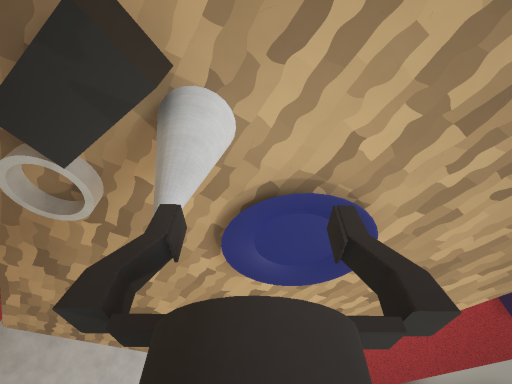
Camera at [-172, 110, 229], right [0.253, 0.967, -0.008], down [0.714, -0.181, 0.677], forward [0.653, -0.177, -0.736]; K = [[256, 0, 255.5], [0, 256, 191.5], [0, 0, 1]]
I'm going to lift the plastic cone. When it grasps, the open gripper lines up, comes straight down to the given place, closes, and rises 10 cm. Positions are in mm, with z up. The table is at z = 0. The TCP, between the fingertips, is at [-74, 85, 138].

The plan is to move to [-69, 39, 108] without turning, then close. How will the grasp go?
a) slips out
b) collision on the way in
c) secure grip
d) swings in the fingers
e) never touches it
c

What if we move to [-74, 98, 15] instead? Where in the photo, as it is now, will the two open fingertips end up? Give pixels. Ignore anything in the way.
[228, 109] and [316, 109]
